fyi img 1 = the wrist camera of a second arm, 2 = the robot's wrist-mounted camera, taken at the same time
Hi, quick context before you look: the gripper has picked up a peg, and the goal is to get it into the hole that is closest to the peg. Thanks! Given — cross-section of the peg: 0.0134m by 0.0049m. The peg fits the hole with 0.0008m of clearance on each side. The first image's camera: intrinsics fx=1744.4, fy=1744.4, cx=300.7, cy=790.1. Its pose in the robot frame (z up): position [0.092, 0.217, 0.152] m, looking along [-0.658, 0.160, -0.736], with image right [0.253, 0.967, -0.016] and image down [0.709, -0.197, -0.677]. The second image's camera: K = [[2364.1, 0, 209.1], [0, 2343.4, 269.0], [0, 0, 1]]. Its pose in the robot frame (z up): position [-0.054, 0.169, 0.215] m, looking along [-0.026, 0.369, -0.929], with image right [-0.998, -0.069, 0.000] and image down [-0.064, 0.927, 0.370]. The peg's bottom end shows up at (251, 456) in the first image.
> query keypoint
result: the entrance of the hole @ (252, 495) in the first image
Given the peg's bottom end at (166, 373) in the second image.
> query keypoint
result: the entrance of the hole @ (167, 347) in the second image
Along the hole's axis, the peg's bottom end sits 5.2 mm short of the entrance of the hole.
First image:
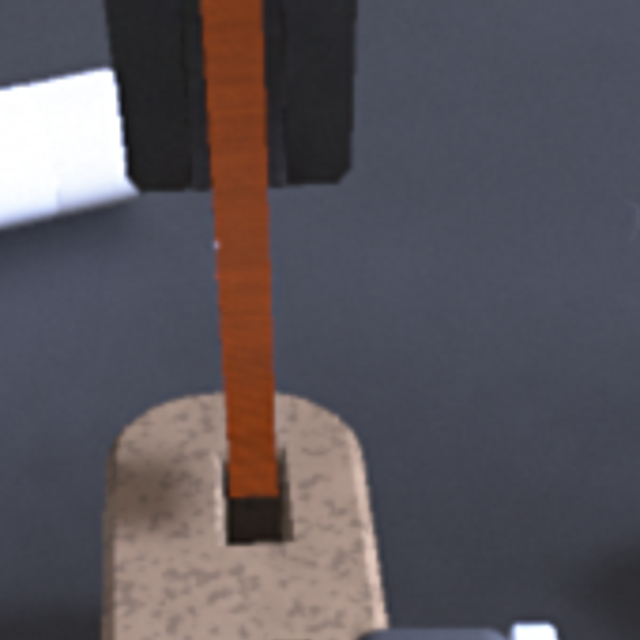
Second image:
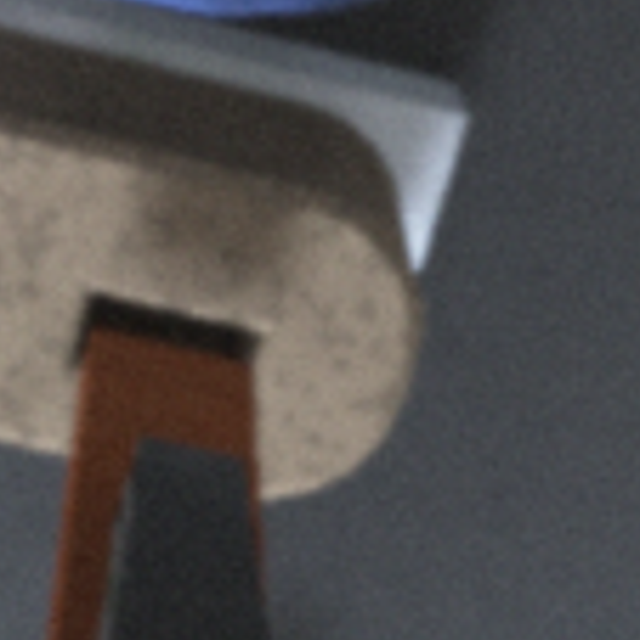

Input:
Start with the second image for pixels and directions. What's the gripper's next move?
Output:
It's lined up and straight, so guide it straight in.
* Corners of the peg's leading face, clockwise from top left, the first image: (225, 419), (270, 417), (277, 494), (230, 496)
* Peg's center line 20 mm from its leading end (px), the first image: (243, 287)
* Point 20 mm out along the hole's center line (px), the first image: (245, 334)
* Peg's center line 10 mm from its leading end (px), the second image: (164, 426)
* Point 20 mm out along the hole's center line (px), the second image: (163, 453)
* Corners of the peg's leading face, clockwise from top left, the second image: (93, 327), (254, 365), (239, 418), (79, 380)
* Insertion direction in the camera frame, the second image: [0.00, -0.37, 0.93]
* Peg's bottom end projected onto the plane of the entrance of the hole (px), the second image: (167, 347)
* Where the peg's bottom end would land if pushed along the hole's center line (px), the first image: (252, 495)
